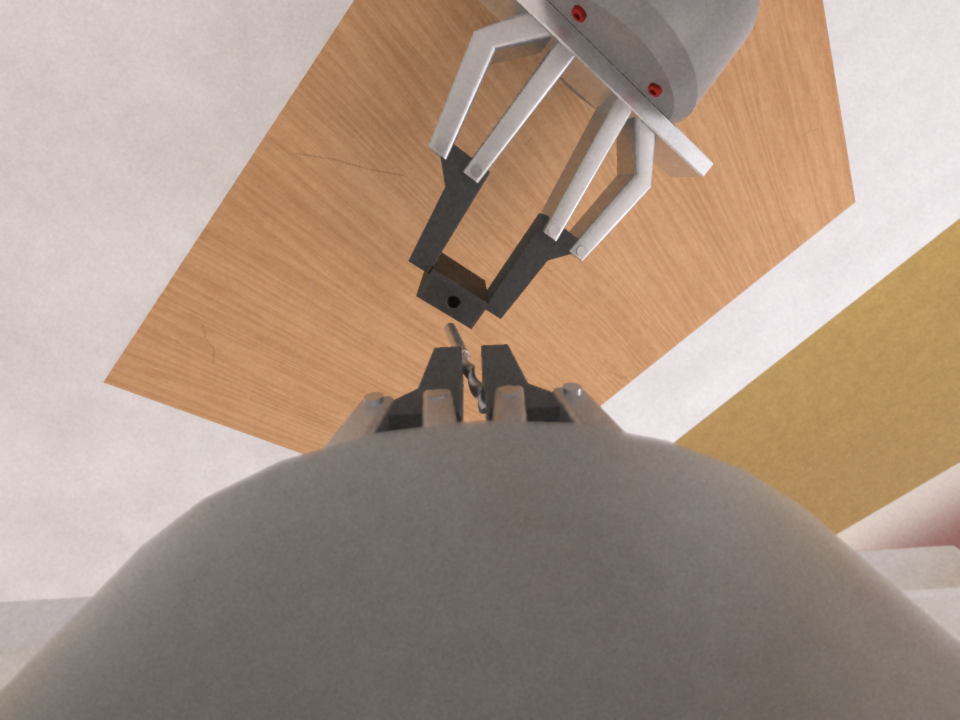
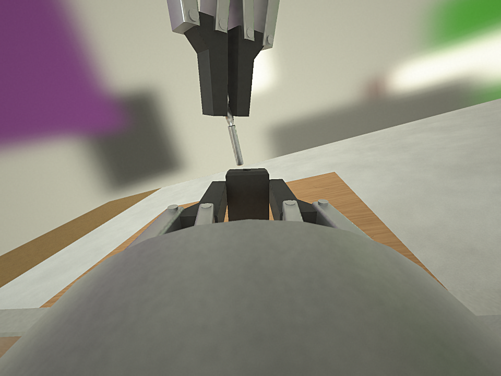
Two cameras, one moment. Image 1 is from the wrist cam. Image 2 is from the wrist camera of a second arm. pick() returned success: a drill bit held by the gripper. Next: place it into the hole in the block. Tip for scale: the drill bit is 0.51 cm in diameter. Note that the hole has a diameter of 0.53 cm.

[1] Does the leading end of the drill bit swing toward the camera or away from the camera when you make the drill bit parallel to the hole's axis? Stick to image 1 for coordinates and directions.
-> toward
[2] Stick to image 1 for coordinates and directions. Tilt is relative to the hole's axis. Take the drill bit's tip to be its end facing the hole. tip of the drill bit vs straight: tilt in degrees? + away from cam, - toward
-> +2°
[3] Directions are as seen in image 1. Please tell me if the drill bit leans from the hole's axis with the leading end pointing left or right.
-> left
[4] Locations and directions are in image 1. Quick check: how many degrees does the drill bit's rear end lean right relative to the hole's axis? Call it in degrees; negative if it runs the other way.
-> 12
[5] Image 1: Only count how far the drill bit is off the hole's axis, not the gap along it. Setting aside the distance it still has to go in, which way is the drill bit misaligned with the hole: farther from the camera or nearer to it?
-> Farther
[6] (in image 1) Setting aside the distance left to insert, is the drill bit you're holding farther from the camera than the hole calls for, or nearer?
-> Farther
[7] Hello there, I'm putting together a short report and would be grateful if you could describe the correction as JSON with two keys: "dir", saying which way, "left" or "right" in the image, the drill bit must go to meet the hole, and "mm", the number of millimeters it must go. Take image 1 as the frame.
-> {"dir": "right", "mm": 0.8}
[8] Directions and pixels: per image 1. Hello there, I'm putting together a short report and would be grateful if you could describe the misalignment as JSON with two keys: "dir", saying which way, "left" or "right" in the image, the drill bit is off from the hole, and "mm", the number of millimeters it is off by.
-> {"dir": "left", "mm": 0.8}
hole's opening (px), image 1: (453,302)
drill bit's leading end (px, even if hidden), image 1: (449,327)
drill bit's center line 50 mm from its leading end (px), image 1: (478,390)
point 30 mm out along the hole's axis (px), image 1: (451,332)
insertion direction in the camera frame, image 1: [-0.04, -0.48, 0.88]
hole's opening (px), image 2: (246,170)
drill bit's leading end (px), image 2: (240,164)
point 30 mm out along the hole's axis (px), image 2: (244,122)
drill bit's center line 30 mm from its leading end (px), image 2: (230,121)
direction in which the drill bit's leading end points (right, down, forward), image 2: [0.19, 0.90, 0.39]
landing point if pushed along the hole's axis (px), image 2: (240,167)
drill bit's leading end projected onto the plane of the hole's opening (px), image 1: (449,325)
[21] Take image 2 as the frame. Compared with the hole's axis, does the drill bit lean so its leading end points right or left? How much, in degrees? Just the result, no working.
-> right, 10°
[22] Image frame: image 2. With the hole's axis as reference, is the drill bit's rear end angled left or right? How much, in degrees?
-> left, 10°
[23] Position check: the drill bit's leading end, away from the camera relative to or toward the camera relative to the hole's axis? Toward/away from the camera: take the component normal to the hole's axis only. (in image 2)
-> away
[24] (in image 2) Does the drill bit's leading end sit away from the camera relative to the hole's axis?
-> yes
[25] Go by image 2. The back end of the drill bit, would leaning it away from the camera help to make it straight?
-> Yes
